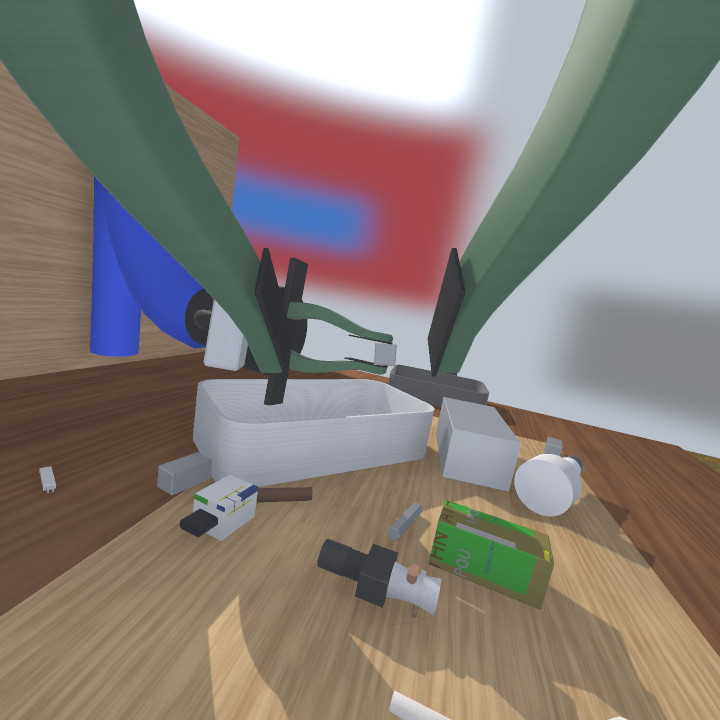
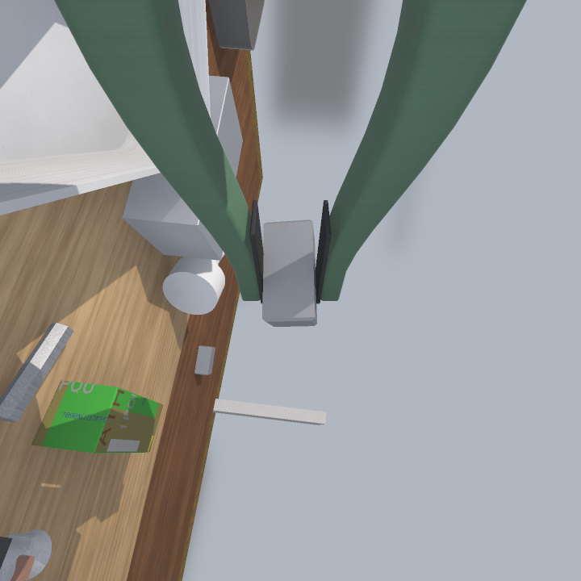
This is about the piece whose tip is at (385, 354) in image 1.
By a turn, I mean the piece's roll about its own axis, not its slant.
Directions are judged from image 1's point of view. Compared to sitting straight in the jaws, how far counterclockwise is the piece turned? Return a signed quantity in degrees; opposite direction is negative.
7
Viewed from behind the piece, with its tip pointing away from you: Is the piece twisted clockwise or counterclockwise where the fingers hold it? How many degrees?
7° clockwise
